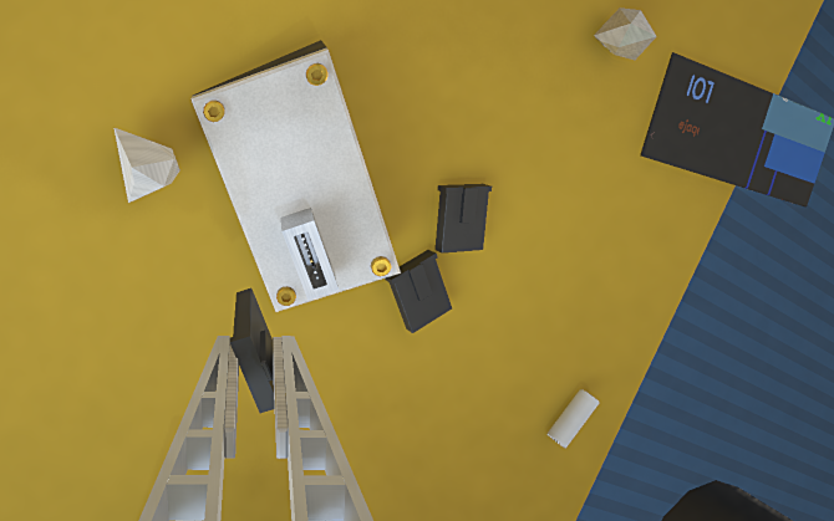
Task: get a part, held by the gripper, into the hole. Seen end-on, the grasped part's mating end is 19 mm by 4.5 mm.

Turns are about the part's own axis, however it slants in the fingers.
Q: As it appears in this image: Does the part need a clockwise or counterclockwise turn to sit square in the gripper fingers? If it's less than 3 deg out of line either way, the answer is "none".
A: clockwise
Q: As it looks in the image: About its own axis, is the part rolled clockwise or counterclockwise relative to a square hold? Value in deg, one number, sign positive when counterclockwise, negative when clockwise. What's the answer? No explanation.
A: 20
